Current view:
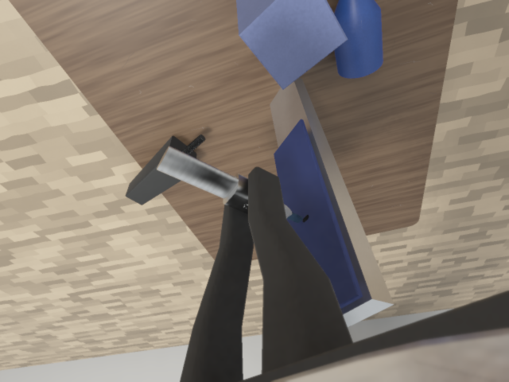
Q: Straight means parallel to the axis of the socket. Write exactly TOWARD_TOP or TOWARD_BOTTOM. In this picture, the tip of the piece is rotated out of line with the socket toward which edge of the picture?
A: TOWARD_BOTTOM
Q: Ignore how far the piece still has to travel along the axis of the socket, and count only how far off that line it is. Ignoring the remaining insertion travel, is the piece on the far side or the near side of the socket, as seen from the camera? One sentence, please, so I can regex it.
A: It is on the far side.
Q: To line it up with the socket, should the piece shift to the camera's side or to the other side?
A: the camera's side
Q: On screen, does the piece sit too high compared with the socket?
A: No
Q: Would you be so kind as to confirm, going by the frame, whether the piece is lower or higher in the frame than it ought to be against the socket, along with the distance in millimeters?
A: Lower, 1.4 mm
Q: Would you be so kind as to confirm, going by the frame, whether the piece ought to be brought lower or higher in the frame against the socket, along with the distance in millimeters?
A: Higher, 1.4 mm
